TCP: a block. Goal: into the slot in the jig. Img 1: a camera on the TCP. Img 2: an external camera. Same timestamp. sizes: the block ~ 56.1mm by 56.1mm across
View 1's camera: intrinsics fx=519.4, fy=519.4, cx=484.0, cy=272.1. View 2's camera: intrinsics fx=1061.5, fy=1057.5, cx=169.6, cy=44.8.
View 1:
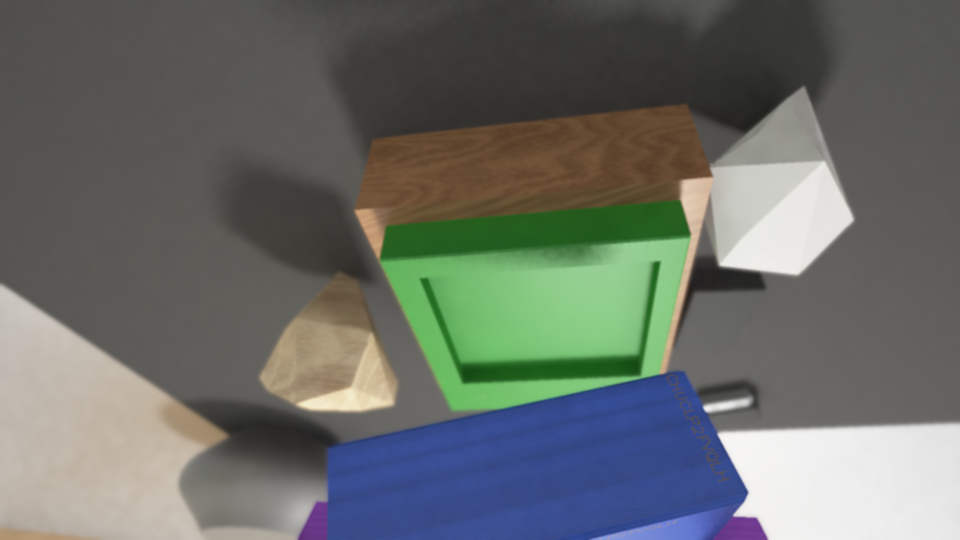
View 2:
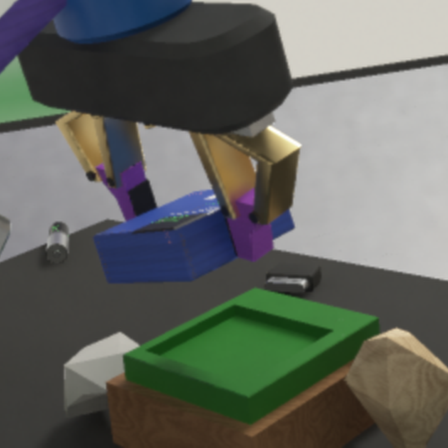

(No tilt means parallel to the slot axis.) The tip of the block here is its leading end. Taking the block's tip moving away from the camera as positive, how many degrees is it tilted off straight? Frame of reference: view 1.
4°
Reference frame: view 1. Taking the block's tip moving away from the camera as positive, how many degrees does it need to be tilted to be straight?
-4°
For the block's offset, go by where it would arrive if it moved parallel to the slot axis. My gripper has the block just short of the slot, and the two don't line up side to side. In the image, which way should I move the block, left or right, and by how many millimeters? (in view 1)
Right, 7.6 mm
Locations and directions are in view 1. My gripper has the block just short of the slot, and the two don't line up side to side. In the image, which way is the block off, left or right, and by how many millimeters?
Left, 7.6 mm
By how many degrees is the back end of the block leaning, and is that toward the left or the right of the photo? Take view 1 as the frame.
13°, toward the right.
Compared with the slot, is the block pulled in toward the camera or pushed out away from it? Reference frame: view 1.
Pulled in
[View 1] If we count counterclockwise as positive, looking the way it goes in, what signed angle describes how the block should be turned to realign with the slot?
5°
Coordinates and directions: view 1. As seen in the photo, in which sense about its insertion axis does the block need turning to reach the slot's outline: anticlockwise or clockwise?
anticlockwise
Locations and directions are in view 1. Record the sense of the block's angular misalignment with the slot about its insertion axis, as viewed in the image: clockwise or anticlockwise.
clockwise
